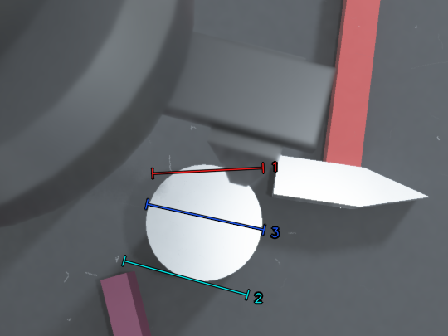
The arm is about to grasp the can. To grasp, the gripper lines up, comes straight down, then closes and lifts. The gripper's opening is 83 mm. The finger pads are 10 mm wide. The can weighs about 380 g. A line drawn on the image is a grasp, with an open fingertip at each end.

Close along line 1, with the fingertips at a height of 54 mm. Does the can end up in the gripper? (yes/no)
no
